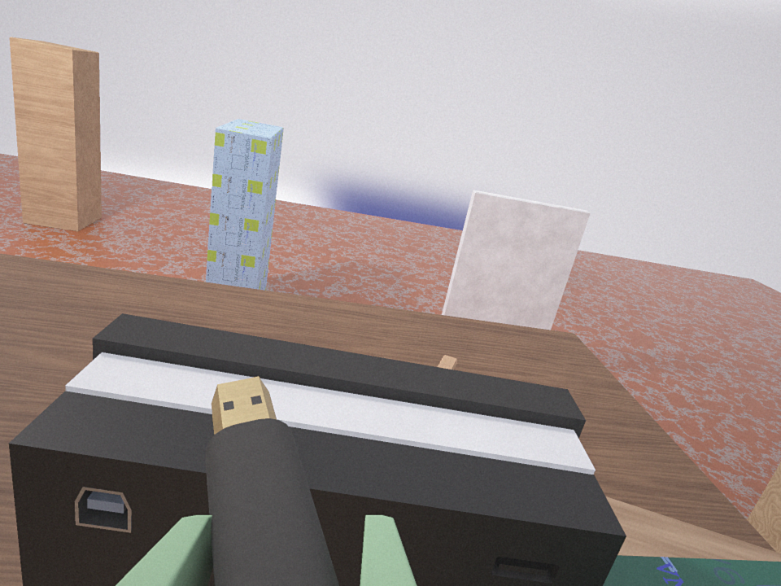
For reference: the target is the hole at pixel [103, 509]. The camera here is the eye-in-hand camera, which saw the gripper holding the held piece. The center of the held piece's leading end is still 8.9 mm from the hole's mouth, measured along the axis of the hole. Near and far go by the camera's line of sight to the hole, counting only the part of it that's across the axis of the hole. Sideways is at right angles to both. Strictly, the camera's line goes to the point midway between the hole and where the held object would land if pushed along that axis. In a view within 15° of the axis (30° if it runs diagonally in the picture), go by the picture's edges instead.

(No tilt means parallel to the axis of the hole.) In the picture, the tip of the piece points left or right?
left

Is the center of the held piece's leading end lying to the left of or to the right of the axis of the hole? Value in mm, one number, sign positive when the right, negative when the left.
+10

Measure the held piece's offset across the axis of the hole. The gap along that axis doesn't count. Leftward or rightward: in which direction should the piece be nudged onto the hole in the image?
Leftward

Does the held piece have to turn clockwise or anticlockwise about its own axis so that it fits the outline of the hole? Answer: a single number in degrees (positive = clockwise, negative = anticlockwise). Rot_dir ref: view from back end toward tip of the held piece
+10.9

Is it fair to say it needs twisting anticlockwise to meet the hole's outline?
No

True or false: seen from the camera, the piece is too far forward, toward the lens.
True

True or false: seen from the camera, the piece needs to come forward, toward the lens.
False

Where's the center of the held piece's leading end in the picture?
(241, 400)

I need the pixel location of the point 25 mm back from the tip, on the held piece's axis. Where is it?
(267, 542)

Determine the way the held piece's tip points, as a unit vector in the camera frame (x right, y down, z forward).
[-0.35, -0.40, 0.85]

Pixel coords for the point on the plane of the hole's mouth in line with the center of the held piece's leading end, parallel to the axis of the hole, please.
(256, 369)
